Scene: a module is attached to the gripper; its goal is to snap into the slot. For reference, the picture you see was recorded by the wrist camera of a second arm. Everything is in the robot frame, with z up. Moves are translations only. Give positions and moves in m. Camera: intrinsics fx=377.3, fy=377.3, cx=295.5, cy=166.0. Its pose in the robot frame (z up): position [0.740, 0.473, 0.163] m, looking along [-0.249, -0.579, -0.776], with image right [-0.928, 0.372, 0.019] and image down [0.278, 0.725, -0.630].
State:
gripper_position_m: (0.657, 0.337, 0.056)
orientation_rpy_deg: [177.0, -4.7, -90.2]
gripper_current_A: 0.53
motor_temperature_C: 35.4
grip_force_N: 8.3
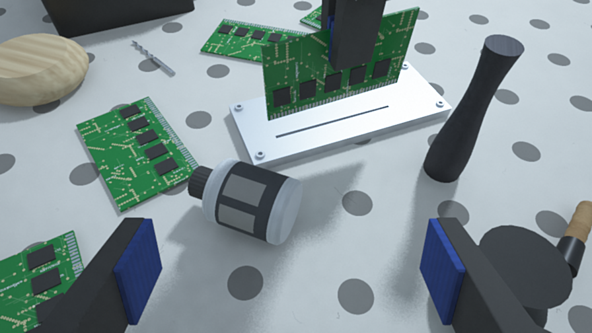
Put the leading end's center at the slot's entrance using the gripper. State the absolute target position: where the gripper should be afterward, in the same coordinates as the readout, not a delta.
(0.649, 0.327, 0.029)
